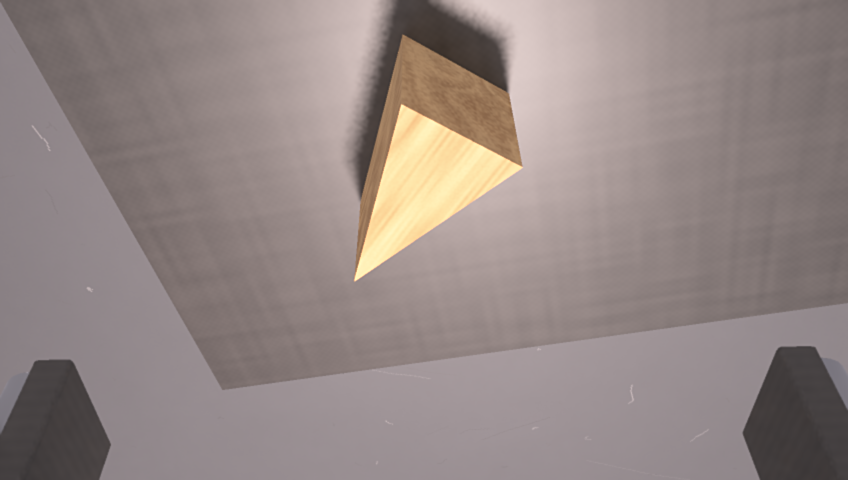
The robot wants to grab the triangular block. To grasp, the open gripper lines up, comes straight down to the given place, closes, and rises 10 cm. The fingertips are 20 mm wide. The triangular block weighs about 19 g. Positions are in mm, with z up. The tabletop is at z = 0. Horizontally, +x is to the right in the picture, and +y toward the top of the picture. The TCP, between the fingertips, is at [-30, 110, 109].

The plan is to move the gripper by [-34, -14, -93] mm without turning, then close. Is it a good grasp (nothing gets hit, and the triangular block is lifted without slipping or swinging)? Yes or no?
No

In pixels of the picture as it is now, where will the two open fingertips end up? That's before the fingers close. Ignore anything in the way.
[85, 153] and [495, 146]
